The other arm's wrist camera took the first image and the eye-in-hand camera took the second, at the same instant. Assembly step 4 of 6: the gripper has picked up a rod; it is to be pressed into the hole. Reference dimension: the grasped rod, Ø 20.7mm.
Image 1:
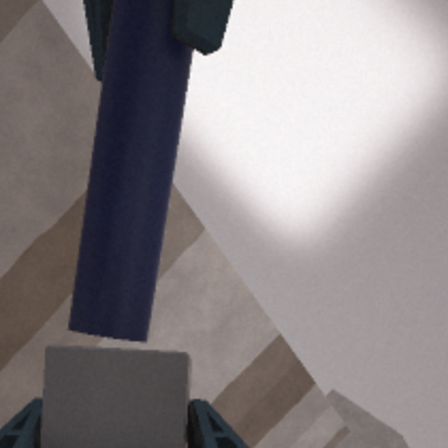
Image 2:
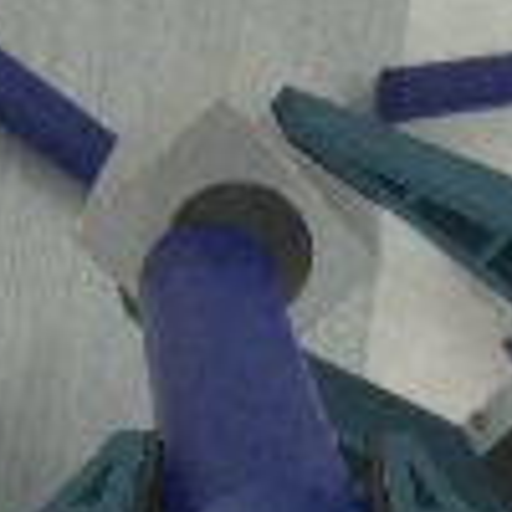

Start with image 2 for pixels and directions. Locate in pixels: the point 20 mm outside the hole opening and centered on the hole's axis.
[232, 298]
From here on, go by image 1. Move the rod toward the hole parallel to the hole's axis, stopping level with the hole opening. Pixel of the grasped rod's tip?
[106, 350]
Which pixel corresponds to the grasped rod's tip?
[107, 335]
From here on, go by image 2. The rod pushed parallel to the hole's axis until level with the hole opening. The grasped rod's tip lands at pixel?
[207, 277]
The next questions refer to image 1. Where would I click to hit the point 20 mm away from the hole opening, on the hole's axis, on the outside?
[135, 272]
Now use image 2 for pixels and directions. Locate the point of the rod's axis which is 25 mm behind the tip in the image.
[220, 346]
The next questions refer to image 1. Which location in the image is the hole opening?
[131, 351]
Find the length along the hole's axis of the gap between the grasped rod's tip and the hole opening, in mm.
4
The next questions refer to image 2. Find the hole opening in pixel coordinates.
[239, 253]
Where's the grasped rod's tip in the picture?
[205, 285]
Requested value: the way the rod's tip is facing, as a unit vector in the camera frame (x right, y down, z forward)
[-0.17, -0.44, 0.88]
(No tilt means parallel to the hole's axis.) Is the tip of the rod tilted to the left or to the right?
The tip is tilted to the left.
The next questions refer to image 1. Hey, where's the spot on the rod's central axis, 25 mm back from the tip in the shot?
[122, 236]
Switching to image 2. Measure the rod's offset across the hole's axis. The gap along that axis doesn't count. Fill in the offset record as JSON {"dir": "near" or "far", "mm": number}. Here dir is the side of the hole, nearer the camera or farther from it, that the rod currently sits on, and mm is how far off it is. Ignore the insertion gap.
{"dir": "far", "mm": 5}
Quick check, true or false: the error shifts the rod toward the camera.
False
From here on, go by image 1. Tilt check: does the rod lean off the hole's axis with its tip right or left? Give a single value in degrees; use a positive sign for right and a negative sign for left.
-5
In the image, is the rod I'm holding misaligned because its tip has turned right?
No
